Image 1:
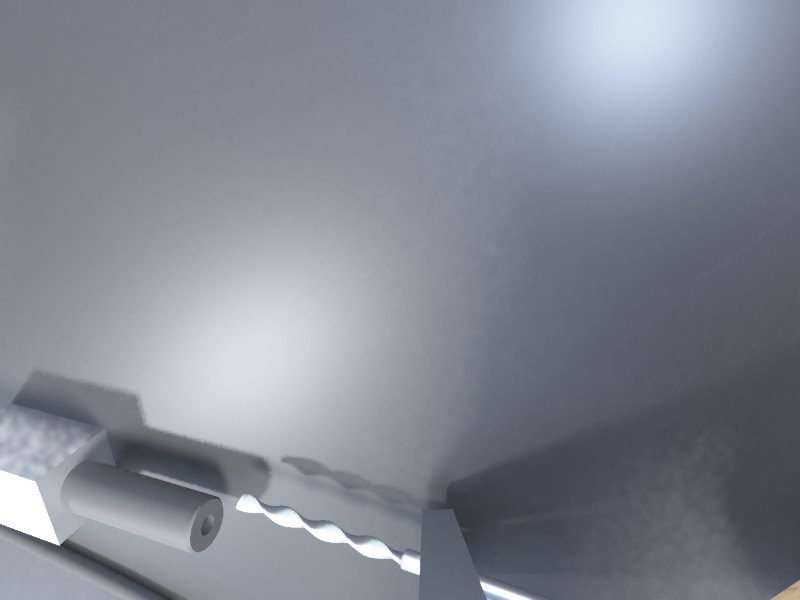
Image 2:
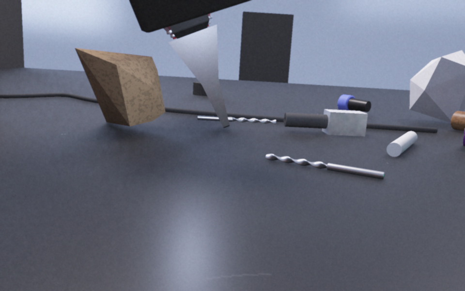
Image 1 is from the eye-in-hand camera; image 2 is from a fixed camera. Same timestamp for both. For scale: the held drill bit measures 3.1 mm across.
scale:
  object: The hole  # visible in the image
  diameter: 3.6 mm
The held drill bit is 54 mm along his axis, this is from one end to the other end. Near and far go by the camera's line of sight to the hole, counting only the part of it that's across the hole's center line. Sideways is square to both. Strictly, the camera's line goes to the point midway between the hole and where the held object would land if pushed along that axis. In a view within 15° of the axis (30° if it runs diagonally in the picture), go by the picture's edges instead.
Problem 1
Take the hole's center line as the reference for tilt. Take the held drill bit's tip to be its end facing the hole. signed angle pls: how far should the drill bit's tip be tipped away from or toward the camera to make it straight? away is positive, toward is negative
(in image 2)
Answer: +5°
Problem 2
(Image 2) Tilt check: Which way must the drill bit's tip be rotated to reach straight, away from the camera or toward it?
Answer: The tip must be rotated 5° away from the camera.
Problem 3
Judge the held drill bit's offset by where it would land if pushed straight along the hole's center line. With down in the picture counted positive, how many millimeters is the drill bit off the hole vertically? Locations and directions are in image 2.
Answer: 2.0 mm
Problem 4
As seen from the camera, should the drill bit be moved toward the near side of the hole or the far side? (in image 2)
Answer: far
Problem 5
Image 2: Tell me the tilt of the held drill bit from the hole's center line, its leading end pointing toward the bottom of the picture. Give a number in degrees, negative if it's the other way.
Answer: 0
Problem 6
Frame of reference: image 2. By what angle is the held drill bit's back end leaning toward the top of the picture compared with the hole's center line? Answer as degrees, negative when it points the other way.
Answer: 0
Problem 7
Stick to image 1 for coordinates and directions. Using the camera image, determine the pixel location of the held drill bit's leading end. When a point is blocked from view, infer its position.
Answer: (241, 500)
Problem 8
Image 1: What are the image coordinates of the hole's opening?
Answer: (207, 525)
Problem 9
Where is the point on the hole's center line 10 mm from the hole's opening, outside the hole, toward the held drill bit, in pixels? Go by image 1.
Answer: (255, 540)
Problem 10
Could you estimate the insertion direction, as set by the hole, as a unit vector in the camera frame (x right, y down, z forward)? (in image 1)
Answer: [-0.94, -0.14, 0.32]
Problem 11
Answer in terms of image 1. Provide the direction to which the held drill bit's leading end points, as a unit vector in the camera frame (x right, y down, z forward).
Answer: [-0.94, -0.21, 0.28]
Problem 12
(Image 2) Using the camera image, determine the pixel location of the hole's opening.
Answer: (284, 119)
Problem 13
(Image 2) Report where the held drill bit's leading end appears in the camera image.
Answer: (275, 122)
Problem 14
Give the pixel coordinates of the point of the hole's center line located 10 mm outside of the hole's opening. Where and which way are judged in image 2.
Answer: (270, 118)
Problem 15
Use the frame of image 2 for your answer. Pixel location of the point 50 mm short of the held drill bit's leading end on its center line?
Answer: (202, 117)
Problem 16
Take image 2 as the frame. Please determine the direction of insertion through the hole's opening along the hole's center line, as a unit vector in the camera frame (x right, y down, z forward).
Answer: [1.00, 0.05, 0.06]
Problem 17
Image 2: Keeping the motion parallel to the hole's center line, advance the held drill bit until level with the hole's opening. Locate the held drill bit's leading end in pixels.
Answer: (286, 122)
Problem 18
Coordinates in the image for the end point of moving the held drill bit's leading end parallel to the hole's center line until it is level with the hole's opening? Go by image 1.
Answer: (204, 489)
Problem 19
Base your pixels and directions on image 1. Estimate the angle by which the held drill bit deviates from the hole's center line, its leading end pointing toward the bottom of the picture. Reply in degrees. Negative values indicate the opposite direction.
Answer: -3
